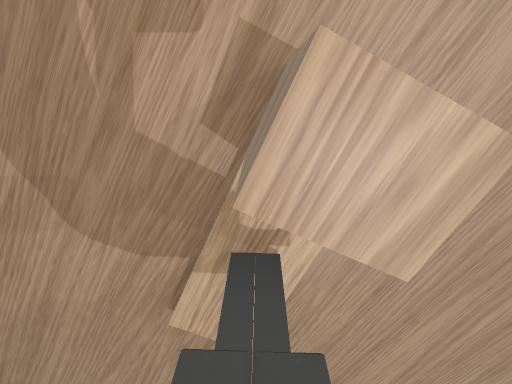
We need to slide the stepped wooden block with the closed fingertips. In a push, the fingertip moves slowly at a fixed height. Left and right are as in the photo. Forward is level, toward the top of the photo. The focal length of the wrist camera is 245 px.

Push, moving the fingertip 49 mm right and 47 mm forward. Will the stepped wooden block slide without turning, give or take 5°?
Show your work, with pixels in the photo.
The push goes from (255, 263) to (359, 183).
In the photo, it goes mostly right.
The center of mass is at (300, 198). Projected to the push's height, it's at (296, 189).
The push's line passes below the center of mass.
Pushing right, below the center of mass, turns it counterclockwise.
Answer: No.
